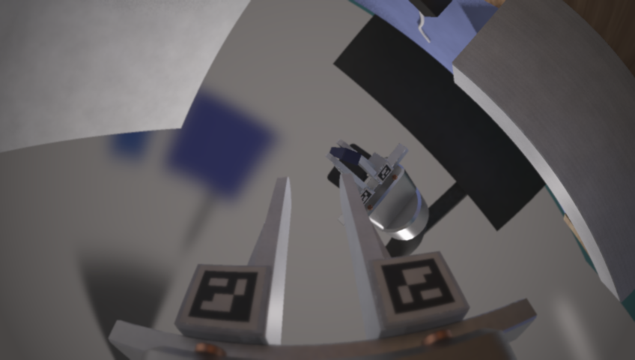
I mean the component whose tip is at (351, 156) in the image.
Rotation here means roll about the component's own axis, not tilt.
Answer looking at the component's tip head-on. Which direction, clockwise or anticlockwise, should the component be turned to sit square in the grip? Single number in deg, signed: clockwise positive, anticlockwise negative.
19
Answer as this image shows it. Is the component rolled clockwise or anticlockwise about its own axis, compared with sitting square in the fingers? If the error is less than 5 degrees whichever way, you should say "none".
Anticlockwise
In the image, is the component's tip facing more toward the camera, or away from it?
Toward
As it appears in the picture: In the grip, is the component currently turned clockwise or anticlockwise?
Anticlockwise
